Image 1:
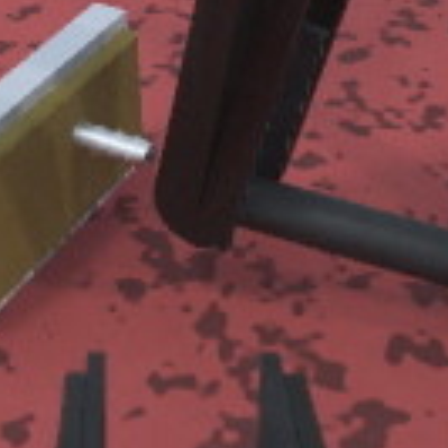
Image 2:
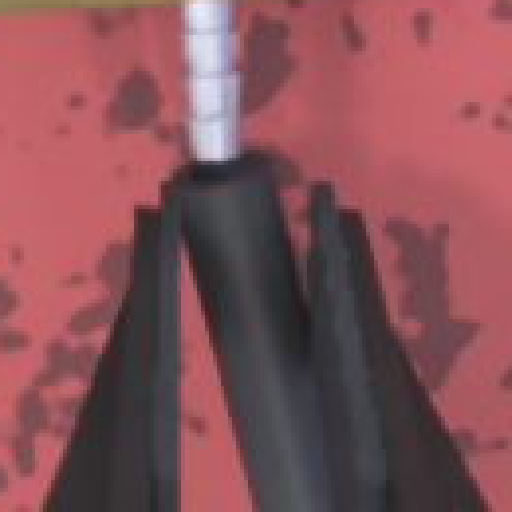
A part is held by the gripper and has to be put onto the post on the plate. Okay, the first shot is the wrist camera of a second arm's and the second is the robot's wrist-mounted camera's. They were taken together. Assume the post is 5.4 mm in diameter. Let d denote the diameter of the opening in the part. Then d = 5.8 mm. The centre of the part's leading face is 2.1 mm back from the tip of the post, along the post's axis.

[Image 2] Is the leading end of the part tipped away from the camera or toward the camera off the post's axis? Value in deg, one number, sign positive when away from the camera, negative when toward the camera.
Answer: -7

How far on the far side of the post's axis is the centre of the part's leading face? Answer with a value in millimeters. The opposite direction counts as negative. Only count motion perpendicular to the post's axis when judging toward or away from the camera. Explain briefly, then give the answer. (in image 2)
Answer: Image 2: leading end at [218, 169], post at [216, 154]
Image 1: leading end at [161, 176], post at [149, 156]
Let g be the gap along the axis, d the offset away from image 2's camera, and s the offset to the right in image 2
s ≈ 0.1 mm
In image 2 it looks 1.3 mm out along the axis: 0.98 g - 0.22 d = 1.3
In image 1 it looks 2.6 mm across the axis (down is positive): 0.76 d - 0.66 s = 2.6
Solving: g = 2.1 mm, d = 3.5 mm
Answer: 3.5

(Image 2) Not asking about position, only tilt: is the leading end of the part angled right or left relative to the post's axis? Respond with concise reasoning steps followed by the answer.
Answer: Leading end at [218, 169]
30 mm back along its center line: [296, 473]
If it were straight, that would be at [238, 503]
The difference has a component of 60.7 px right
At about 11.11 px/mm, that's 60.7 / 11.11 = 5.5 mm
Its tail end leans asin(5.5 / 30) = 11° that way, so its leading end points left
Answer: Left
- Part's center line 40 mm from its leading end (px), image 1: [390, 241]
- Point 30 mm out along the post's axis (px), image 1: [310, 206]
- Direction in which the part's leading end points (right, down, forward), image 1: [-0.94, -0.25, 0.24]
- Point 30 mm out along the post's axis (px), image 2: [236, 498]
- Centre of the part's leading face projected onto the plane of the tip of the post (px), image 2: [217, 145]
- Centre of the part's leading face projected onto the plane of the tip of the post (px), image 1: [151, 172]

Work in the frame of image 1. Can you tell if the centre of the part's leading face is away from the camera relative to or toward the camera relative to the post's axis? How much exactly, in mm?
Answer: Away, 2.4 mm

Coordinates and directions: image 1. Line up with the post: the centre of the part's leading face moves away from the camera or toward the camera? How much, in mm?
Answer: Toward, 2.4 mm
